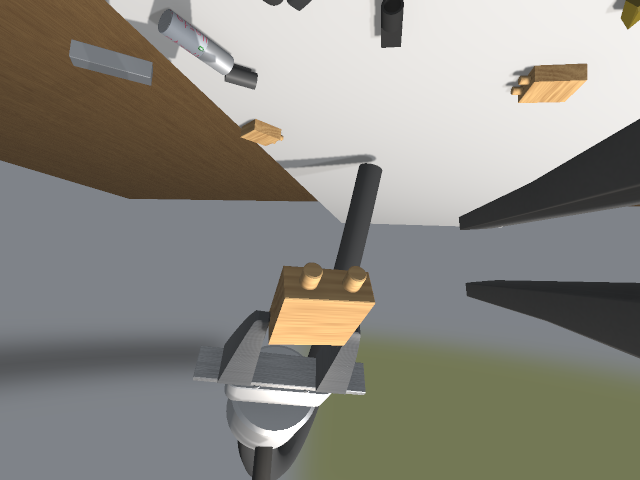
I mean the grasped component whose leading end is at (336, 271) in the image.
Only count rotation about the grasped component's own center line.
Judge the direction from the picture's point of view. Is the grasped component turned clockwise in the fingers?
no
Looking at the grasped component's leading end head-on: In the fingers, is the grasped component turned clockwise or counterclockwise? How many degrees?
counterclockwise, 6°
